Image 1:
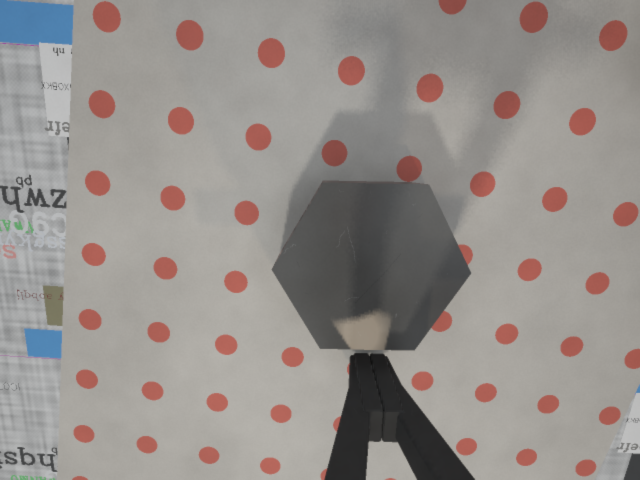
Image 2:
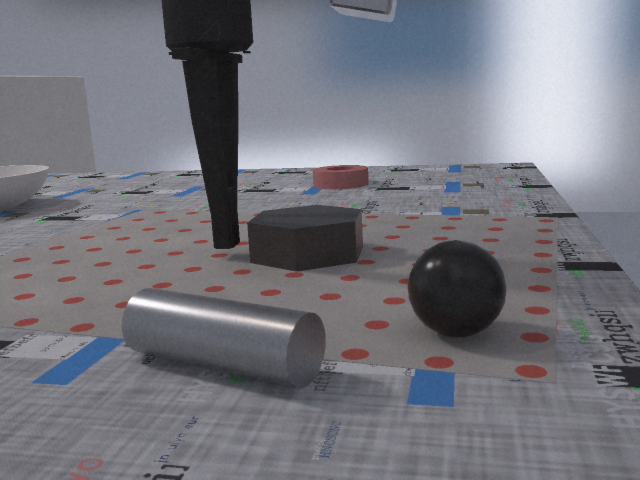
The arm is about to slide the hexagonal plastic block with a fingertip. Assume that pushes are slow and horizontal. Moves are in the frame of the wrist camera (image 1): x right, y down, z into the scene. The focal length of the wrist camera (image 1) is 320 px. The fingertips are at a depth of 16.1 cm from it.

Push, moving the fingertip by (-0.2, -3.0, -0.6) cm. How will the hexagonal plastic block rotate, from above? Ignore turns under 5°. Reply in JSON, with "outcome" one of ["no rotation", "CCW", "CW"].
{"outcome": "no rotation"}
